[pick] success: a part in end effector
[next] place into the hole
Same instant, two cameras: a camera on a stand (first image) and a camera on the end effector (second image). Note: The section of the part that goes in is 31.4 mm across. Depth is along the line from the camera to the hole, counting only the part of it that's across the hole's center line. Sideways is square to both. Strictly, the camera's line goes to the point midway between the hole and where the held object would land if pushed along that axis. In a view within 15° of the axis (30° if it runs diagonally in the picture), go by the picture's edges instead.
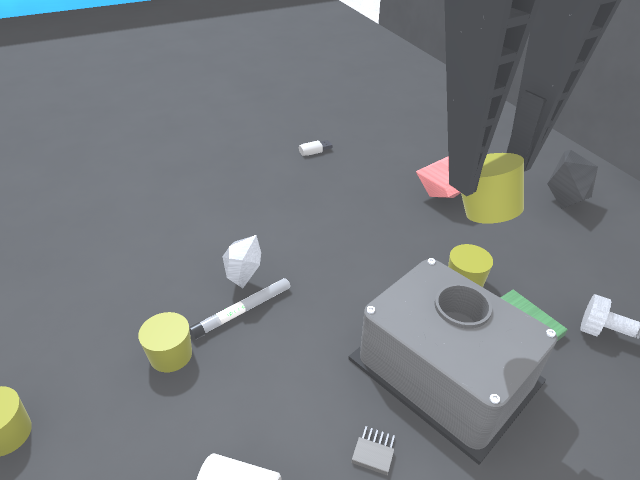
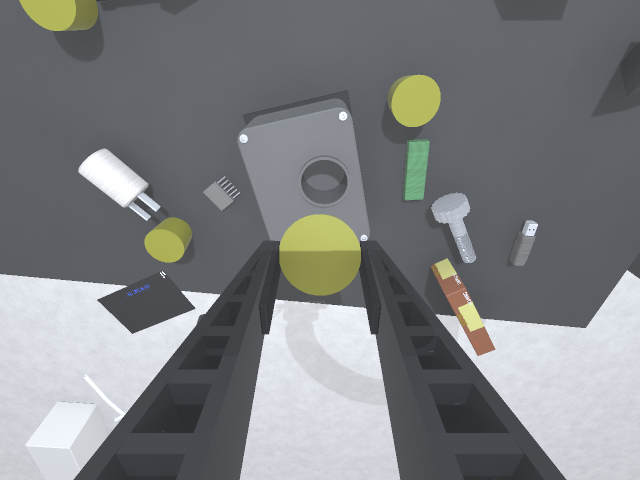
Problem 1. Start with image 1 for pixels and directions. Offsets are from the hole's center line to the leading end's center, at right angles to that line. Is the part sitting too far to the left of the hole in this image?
No
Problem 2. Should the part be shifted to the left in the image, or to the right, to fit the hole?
It should be shifted to the left.
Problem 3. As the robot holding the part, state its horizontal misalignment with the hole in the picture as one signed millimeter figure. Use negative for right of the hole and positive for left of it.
-2.1 mm
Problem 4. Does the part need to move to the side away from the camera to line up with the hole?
Yes
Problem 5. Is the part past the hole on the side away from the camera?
No
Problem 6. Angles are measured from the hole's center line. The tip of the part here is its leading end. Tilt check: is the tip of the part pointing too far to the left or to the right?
right
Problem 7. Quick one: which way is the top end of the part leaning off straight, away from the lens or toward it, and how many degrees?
Away from the lens, 8.3°
